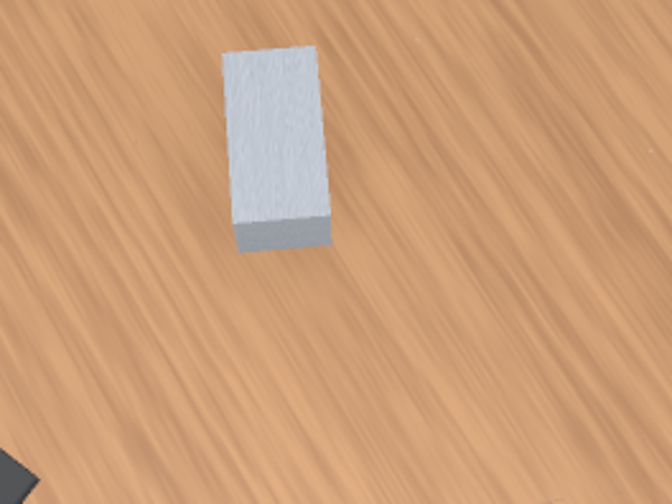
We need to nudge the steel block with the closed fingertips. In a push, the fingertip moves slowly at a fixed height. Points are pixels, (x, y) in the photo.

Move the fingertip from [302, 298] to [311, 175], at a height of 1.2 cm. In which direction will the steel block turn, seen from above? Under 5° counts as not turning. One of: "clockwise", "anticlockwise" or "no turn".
anticlockwise
